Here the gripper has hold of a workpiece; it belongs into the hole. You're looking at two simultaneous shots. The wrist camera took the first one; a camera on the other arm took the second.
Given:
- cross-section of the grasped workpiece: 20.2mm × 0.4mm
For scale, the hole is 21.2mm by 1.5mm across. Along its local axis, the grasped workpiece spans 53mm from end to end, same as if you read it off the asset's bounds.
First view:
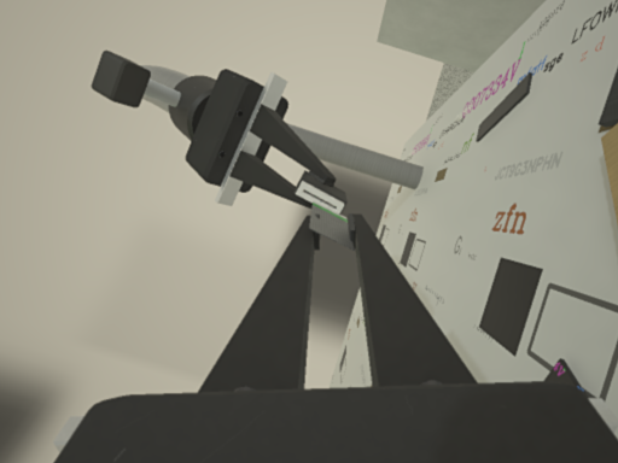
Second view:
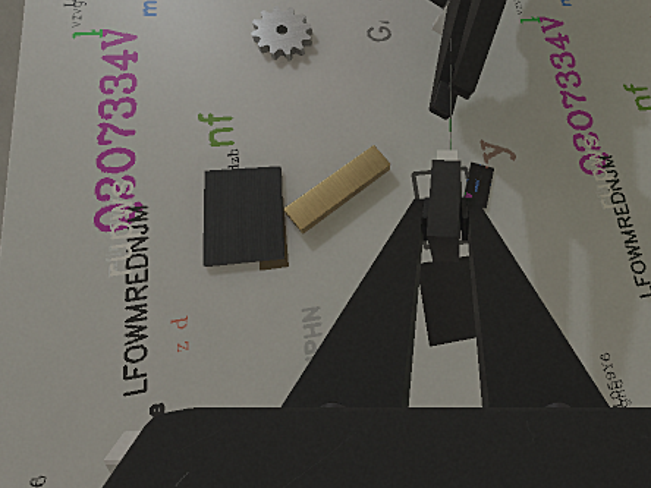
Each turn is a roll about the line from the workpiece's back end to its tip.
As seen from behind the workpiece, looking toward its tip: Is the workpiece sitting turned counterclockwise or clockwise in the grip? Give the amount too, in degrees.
30° clockwise

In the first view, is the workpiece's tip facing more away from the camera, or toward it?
Away

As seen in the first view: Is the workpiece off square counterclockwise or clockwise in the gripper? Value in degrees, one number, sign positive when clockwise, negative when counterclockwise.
30
